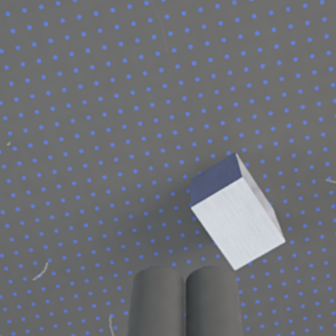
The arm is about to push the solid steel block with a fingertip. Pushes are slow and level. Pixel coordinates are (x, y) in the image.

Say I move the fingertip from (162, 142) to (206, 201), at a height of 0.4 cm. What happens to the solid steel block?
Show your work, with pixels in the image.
In the image, it goes mostly down.
The center of mass is at (235, 208). Projected to the push's height, it's at (232, 197).
The push's line passes left of the center of mass.
Pushing down, left of the center of mass, turns it counterclockwise.
Answer: It slides, and turns counterclockwise by about 60° (seen from above).
